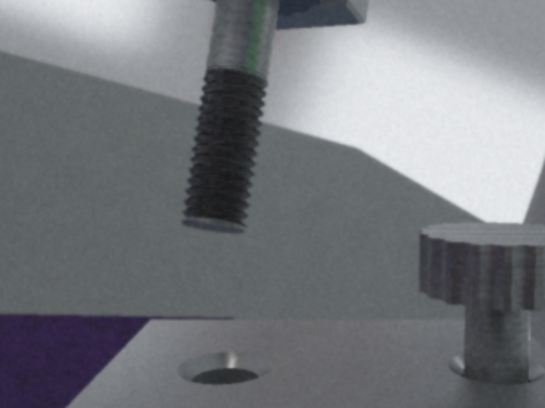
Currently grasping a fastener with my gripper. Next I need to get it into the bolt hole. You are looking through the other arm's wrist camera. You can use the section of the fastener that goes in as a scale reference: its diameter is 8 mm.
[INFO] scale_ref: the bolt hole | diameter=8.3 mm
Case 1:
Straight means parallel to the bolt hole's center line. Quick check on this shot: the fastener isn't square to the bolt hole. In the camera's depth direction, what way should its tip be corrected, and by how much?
Away from the camera, 15°
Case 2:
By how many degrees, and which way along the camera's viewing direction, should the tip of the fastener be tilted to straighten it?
15° away from the camera
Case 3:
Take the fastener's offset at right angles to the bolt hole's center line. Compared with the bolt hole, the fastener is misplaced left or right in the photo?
Left
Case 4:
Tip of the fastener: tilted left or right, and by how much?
Left by 9°
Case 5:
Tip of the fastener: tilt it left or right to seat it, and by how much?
Right by 9°
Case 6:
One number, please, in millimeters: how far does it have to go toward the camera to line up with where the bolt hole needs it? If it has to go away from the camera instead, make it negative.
-1.1 mm
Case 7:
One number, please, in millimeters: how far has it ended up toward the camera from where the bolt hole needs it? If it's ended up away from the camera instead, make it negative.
+1.1 mm
